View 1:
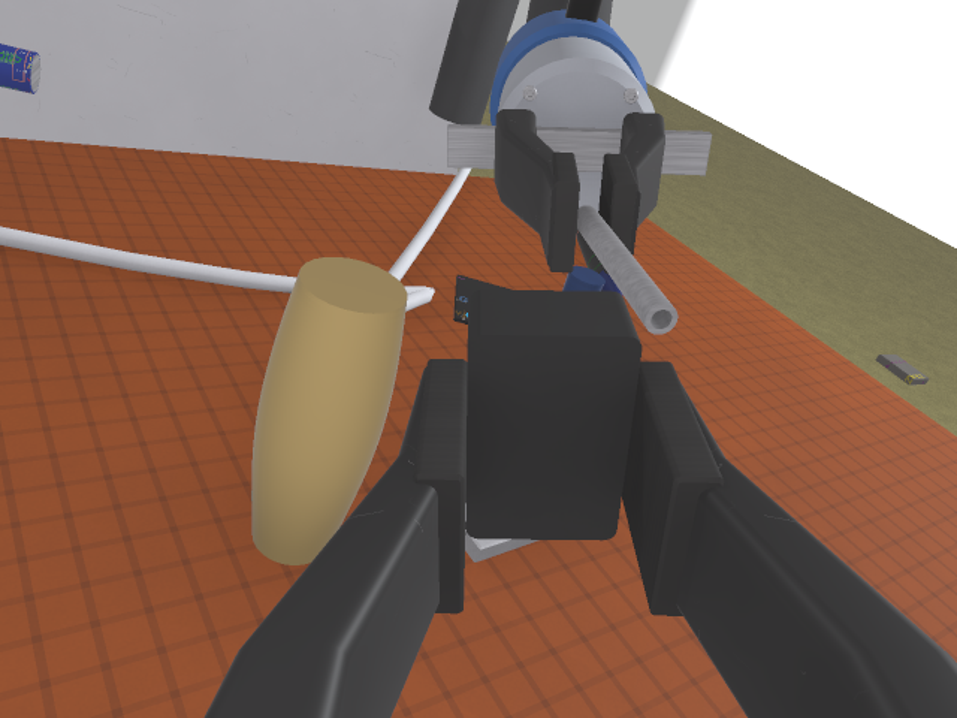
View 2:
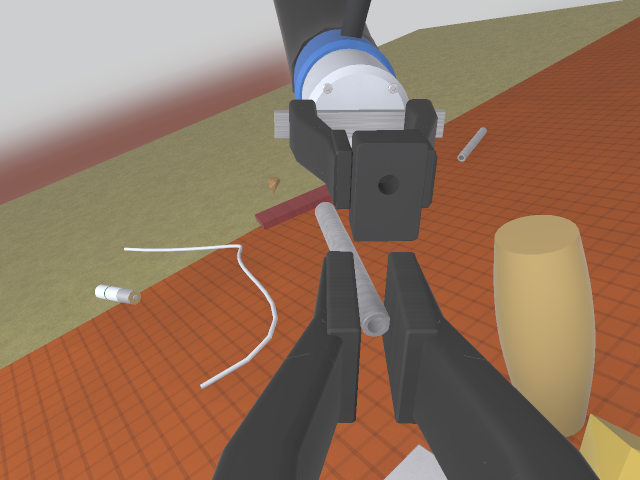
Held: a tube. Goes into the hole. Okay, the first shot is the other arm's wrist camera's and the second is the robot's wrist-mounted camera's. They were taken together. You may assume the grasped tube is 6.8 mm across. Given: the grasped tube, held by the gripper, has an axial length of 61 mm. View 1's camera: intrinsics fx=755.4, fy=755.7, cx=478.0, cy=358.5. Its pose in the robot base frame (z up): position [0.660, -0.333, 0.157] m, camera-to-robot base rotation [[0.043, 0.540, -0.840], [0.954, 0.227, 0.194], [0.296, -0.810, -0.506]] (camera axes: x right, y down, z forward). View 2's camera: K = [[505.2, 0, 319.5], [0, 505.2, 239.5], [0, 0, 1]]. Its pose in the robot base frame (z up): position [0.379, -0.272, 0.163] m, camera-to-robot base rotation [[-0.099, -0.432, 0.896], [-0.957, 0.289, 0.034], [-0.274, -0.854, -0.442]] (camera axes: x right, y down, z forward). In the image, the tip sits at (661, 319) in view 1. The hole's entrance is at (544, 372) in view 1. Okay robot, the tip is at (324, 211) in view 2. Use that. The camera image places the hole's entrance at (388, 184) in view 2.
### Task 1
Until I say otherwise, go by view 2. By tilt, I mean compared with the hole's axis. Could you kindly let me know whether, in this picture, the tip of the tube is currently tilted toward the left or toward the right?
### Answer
The tip is tilted toward the left.
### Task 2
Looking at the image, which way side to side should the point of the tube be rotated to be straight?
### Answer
Right
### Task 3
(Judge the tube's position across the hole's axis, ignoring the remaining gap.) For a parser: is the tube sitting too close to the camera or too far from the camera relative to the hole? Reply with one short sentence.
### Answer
It is too close to the camera.
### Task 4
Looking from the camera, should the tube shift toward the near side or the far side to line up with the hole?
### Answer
Far side
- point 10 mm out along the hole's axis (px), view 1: (540, 345)
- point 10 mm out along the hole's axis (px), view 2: (393, 195)
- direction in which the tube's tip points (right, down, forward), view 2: [-0.18, -0.47, 0.86]
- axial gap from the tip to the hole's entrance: 21.5 mm
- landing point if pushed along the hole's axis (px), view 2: (321, 186)
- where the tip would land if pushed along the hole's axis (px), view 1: (687, 375)
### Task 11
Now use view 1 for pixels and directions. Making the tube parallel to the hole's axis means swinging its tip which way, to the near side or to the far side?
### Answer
near side
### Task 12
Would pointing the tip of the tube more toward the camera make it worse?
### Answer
No
